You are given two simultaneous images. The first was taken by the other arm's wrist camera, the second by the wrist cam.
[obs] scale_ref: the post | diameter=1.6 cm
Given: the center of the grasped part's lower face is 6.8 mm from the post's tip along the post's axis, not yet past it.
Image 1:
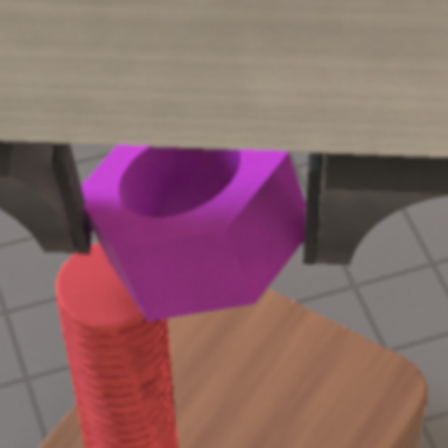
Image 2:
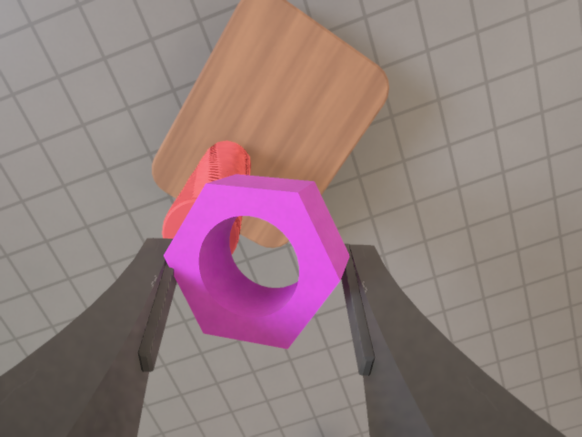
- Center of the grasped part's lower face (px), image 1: (210, 247)
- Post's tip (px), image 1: (109, 281)
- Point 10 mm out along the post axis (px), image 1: (103, 236)
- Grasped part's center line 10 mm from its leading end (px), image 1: (187, 193)
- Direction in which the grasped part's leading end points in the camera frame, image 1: [0.31, 0.63, 0.71]
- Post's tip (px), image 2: (200, 235)
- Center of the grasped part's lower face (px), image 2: (271, 245)
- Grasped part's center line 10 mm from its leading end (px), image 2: (254, 260)
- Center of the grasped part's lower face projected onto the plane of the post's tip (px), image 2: (271, 231)
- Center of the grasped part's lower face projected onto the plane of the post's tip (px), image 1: (211, 278)

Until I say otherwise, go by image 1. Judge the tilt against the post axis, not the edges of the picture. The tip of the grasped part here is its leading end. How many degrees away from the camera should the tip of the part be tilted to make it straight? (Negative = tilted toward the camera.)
10°

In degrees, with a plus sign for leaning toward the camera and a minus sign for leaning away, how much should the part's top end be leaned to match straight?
+10°

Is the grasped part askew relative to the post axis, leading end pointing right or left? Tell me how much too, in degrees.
Right, 15°

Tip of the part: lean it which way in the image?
Left

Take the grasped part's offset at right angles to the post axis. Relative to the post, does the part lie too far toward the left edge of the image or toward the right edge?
It lies too far toward the right edge.

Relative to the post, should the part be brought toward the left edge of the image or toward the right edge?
It should be brought toward the left edge.
